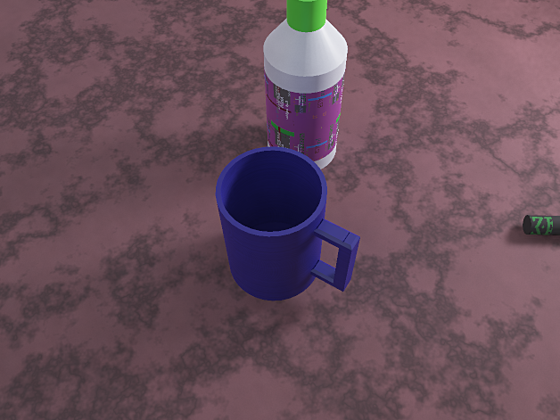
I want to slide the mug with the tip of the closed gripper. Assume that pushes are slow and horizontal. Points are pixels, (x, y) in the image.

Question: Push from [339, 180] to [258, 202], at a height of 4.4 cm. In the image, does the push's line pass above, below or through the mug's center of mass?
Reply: Above it

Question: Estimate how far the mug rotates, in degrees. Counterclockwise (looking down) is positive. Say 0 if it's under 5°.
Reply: 30
